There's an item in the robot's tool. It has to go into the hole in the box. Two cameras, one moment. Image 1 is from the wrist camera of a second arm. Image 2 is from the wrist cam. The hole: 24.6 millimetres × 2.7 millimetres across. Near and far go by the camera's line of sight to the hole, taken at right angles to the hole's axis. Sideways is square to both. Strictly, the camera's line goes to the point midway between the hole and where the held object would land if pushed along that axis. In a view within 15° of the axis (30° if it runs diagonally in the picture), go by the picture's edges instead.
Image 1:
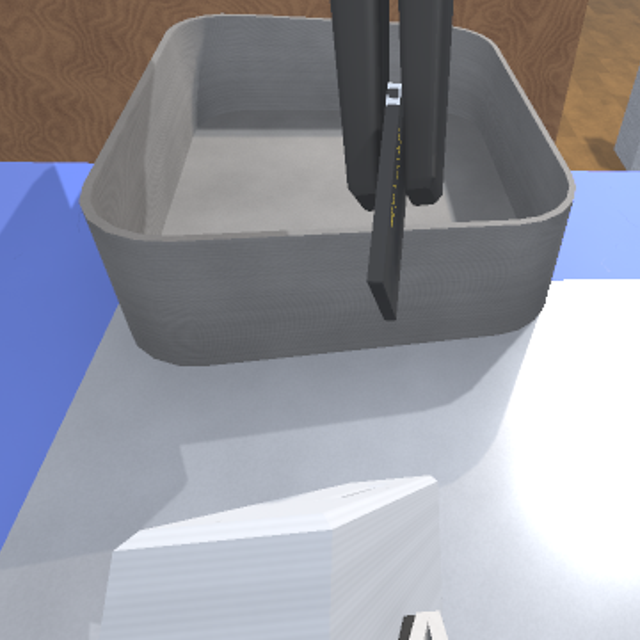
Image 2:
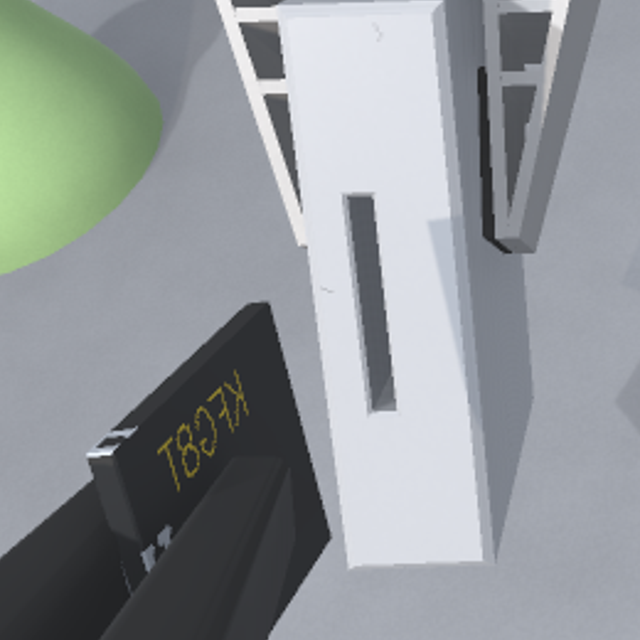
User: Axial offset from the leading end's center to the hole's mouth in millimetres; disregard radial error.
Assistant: 25 mm
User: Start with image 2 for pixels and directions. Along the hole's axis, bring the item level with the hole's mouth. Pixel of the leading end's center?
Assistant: [346, 329]
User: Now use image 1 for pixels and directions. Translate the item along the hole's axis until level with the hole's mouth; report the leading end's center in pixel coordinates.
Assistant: [384, 487]
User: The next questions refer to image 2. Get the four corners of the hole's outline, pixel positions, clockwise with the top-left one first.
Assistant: [346, 197], [372, 196], [396, 412], [371, 413]
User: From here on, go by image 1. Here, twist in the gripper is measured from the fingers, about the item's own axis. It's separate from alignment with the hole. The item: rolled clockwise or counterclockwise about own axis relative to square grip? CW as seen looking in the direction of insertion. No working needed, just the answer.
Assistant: Counterclockwise
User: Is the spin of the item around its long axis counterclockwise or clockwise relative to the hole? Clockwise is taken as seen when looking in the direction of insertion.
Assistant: Counterclockwise
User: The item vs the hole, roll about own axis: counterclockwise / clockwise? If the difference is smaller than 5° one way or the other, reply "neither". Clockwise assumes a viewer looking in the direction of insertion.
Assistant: Counterclockwise
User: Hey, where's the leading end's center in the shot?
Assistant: [383, 304]
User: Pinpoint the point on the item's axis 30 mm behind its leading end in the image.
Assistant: [399, 133]
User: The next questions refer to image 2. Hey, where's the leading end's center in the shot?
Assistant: [291, 423]
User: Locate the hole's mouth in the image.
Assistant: [371, 307]
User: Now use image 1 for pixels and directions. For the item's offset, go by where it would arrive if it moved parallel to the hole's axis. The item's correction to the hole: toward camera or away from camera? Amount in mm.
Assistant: Toward camera, 2 mm.
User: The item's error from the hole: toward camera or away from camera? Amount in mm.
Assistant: Away from camera, 2 mm.
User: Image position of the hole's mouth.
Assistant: [357, 490]
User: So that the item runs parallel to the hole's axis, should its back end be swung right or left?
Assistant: Left
